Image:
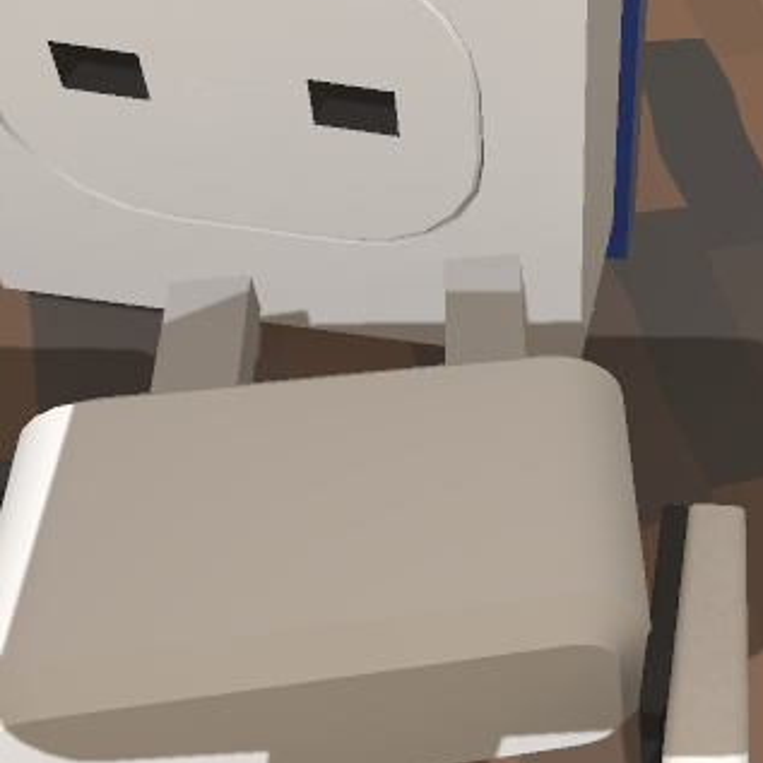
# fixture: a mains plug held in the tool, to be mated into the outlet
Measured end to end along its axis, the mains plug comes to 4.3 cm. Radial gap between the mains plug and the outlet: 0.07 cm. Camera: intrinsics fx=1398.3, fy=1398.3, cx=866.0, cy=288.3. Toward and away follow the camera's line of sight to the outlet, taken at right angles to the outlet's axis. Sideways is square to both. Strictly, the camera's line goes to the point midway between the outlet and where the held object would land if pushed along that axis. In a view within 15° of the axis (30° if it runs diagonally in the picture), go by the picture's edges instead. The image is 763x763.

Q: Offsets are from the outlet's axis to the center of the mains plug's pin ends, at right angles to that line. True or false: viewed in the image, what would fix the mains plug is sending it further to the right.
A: False
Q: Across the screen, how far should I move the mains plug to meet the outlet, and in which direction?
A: 15.8 mm to the left
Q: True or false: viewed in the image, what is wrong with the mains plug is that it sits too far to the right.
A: True
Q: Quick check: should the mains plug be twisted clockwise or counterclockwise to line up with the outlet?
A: clockwise
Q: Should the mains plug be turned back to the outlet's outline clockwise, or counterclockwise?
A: clockwise
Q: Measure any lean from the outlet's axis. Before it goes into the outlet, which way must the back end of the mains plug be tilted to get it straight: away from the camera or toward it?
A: The back end must be tilted 9° away from the camera.
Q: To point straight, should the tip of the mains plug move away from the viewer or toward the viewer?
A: toward
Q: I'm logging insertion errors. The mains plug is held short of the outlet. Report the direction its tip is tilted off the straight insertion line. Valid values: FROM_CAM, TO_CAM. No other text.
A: FROM_CAM
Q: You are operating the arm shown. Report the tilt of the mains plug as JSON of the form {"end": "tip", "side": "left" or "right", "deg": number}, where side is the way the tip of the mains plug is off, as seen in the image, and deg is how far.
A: {"end": "tip", "side": "left", "deg": 12}
